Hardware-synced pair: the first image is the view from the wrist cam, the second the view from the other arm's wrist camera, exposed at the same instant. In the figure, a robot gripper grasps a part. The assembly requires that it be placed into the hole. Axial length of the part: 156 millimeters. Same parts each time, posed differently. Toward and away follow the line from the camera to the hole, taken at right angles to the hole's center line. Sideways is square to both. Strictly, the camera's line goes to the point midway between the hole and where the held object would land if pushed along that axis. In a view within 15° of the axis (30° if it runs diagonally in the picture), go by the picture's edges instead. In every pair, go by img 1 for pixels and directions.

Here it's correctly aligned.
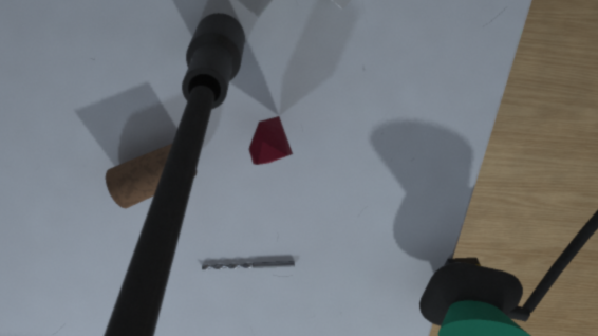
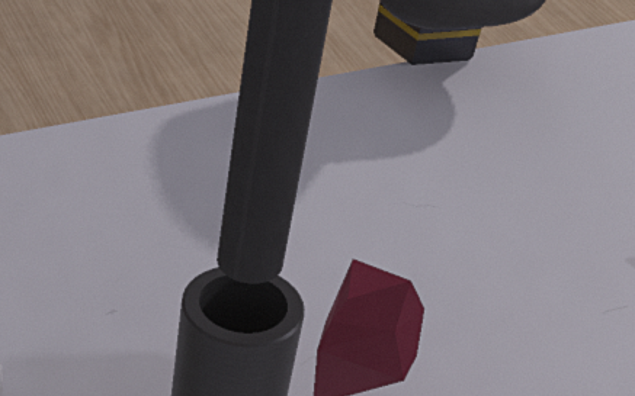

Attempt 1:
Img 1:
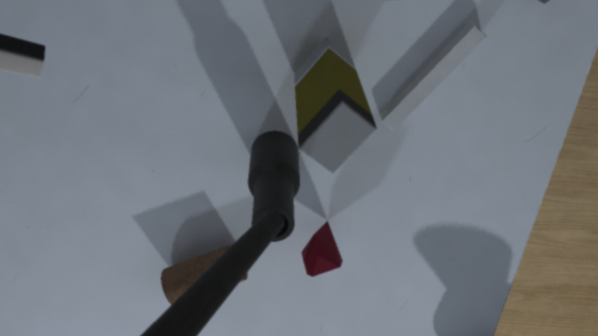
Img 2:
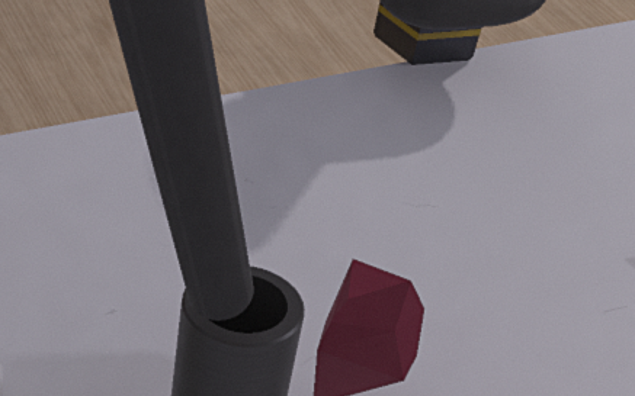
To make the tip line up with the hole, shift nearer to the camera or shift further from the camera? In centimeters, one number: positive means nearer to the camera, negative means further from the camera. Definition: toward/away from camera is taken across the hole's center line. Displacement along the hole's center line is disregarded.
-0.4
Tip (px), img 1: (273, 221)

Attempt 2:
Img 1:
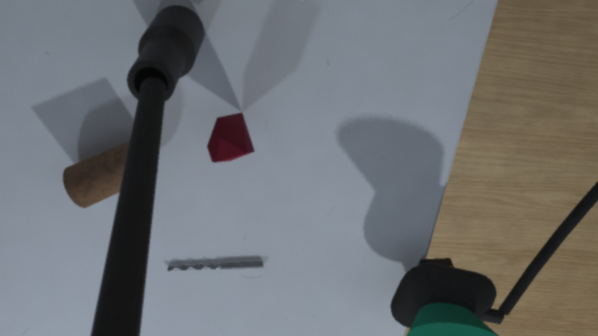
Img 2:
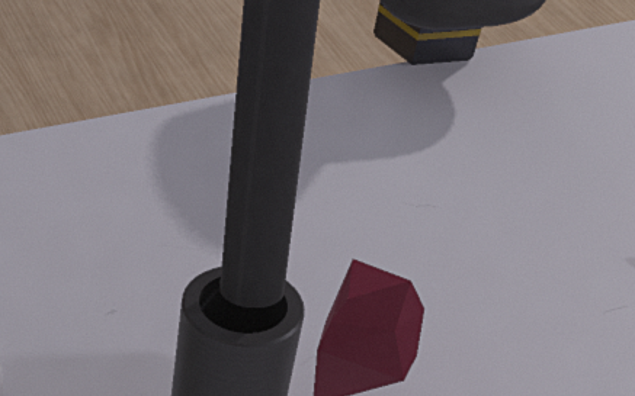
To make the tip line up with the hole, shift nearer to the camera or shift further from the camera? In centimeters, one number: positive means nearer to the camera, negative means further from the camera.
0.1
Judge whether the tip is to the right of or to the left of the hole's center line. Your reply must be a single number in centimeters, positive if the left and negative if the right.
-0.2
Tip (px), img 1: (153, 89)
